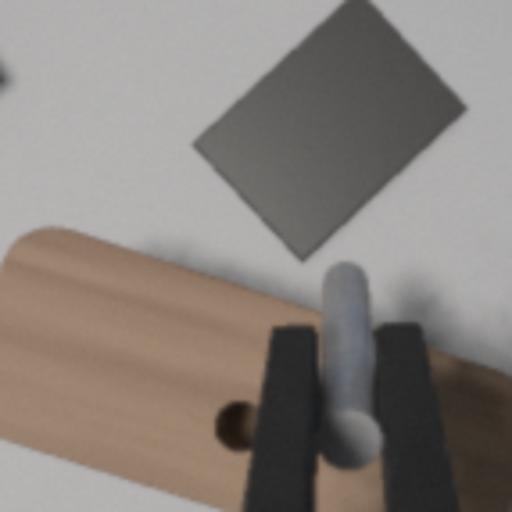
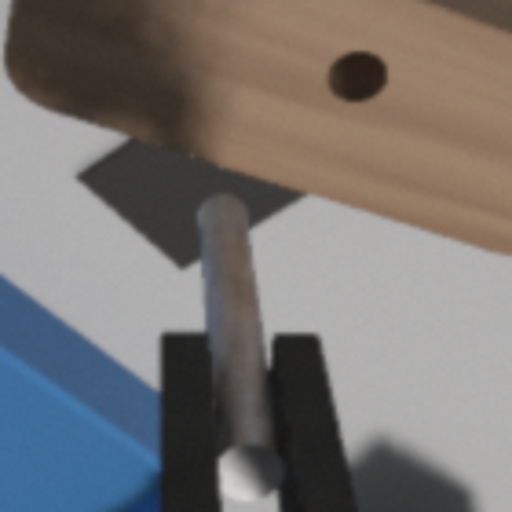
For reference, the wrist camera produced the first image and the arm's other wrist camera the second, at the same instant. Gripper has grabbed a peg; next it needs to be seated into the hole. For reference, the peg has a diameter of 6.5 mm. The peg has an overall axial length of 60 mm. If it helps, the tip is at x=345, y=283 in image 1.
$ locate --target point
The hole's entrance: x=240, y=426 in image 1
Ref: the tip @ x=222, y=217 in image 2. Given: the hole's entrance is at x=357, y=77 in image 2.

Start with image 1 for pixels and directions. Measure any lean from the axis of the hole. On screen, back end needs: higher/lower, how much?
Higher, 19°
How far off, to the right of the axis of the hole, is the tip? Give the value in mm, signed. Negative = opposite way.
15.2
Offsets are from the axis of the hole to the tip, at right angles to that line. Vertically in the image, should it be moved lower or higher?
Lower
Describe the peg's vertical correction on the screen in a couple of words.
Move it down
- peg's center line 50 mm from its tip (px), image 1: x=348, y=405
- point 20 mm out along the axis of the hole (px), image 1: x=229, y=433
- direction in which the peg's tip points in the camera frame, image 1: [-0.03, -0.35, 0.94]
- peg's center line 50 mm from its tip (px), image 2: x=243, y=415
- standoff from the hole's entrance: 3.8 mm
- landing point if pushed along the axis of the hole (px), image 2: x=222, y=198
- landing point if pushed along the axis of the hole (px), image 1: x=345, y=285
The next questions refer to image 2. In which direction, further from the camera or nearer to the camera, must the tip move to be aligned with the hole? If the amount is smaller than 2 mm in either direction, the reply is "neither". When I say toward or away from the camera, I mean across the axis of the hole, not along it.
nearer
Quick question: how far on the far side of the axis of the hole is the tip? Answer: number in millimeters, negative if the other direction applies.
17.6
